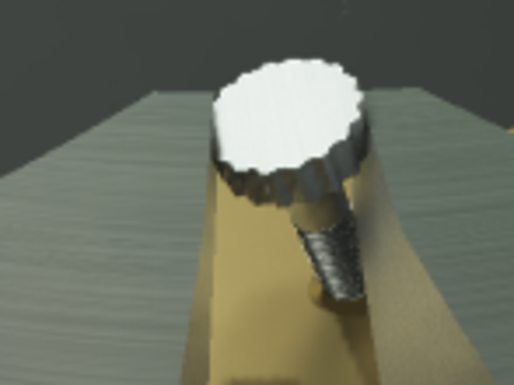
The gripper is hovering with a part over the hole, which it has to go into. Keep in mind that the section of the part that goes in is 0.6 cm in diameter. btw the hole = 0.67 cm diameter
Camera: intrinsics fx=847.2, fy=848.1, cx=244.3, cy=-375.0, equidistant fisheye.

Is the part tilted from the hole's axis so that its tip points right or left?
right
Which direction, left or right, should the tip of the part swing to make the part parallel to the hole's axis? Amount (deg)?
left, 14 degrees
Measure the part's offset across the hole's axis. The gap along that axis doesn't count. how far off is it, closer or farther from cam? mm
closer, 2.1 mm
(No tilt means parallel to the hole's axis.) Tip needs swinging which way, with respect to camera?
Toward the camera.
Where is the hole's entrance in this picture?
(350, 288)
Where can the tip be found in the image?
(350, 280)
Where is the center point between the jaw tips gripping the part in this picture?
(285, 147)
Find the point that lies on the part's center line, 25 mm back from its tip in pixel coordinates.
(290, 137)
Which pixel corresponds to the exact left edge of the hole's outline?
(320, 287)
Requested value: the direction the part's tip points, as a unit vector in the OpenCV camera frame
[0.28, 0.94, 0.18]
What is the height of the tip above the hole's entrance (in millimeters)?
3.4 mm
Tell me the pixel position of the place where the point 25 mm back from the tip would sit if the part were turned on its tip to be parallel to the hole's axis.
(363, 96)
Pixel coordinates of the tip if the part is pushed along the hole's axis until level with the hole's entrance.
(348, 301)
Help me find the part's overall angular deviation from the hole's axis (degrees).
19 degrees
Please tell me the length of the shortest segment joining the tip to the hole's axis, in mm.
2.1 mm
